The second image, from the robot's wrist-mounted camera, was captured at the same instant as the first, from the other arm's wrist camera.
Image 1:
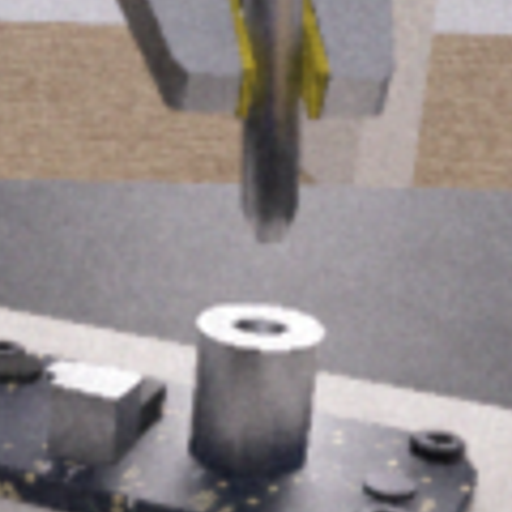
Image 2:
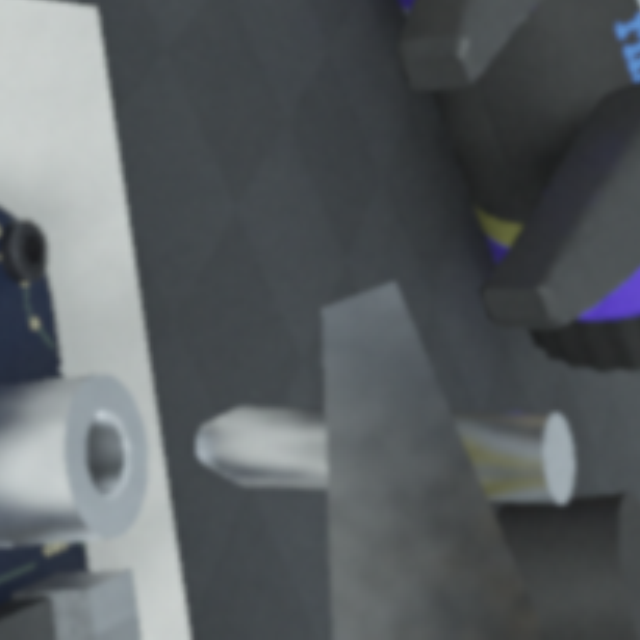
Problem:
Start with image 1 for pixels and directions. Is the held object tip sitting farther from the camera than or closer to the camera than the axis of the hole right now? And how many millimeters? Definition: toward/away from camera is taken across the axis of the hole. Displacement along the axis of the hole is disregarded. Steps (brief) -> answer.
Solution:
Image 1: leading end at x=269, y=240, hole at x=260, y=326
Image 2: leading end at x=206, y=443, hole at x=108, y=454
Let g be the gap along the axis, d the offset away from image 1's camera, and s the offset to the right in image 1
s ≈ 0.0 mm
In image 1 it looks 9.0 mm out along the axis: 0.95 g + 0.32 d = 9.0
In image 2 it looks 8.0 mm out along the axis: 0.84 g - 0.5 d - 0.21 s = 8.0
Solving: g = 9.5 mm, d = -0.1 mm
=> 0.1 mm closer
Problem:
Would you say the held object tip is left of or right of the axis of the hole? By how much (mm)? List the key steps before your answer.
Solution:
Leading end at x=269, y=240, hole at x=260, y=326
Gap along the axis ≈ 9.5 mm
Pushed straight in, it lands at x=260, y=326
Its miss has a component of 0.1 px left
Scale that way ≈ 9.54 px/mm
Offset = 0.1 / 9.54 = 0.0 mm
=> 0.0 mm
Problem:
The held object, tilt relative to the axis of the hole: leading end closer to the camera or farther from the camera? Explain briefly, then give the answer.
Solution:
If it were straight, the held object would be seen about 74° from end-on
It's seen about 80° from end-on
Its tail end leans 80 - 74 = 6° farther from the camera, so its leading end points closer to the camera
=> closer
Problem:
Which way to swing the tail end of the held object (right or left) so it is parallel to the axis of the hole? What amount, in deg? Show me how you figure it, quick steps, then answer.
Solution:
Leading end at x=269, y=240
20 mm back along its center line: x=272, y=44
If it were straight, that would be at x=289, y=47
The difference has a component of 17.0 px left
At about 10.12 px/mm, that's 17.0 / 10.12 = 1.7 mm
Its tail end leans asin(1.7 / 20) = 5° that way, so its leading end points right
=> 5° right
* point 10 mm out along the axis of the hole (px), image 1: x=269, y=235
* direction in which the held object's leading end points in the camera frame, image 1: [0.03, 0.97, 0.26]
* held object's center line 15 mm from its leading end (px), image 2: x=374, y=450
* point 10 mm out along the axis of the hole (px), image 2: x=211, y=443
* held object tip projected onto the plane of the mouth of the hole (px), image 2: x=108, y=454
